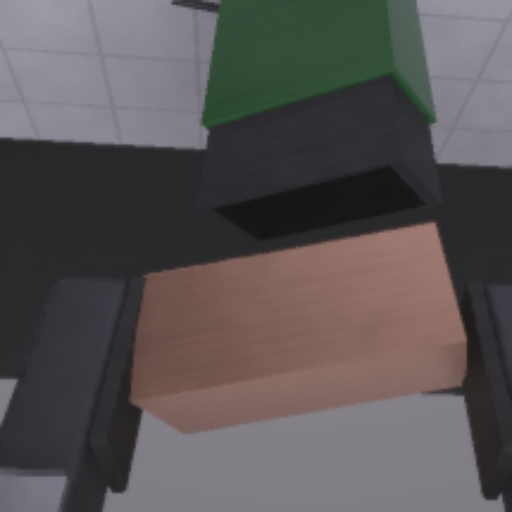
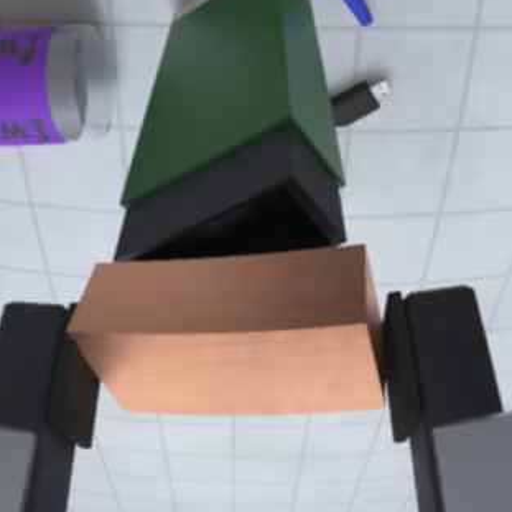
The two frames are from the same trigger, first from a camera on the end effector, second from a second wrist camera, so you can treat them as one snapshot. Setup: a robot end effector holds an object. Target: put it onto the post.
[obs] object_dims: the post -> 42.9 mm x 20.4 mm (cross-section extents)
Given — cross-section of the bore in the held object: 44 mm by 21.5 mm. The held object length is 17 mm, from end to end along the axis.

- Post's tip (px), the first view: (318, 207)
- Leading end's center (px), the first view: (300, 276)
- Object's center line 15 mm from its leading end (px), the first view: (310, 378)
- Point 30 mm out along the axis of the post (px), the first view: (319, 399)
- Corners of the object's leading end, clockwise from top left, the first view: (141, 275), (434, 220), (437, 277), (188, 323)
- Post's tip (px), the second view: (227, 255)
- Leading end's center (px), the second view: (242, 303)
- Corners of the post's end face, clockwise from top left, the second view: (112, 261), (293, 175), (347, 241), (172, 316)
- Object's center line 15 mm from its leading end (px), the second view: (229, 369)
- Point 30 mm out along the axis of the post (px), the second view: (219, 378)
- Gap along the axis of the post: 1.3 cm
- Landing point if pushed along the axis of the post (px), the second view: (243, 256)
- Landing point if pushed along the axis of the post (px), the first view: (301, 205)
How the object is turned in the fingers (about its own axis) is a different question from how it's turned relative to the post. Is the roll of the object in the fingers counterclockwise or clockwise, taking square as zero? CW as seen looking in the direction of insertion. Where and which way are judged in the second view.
Counterclockwise
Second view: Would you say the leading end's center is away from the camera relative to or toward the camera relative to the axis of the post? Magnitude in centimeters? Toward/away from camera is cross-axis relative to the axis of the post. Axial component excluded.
0.0 cm
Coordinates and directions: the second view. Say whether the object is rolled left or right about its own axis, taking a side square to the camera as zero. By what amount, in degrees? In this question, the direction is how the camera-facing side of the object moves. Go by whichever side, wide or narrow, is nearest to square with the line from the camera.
Left, 21 degrees
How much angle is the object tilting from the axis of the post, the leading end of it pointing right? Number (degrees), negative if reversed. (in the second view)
7
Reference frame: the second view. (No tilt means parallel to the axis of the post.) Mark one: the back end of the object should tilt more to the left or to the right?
right
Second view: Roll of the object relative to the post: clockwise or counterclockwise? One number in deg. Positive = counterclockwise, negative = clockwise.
-19
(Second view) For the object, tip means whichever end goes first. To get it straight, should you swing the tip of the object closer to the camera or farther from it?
farther
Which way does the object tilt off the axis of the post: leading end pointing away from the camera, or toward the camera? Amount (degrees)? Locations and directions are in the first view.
Away, 1 degree
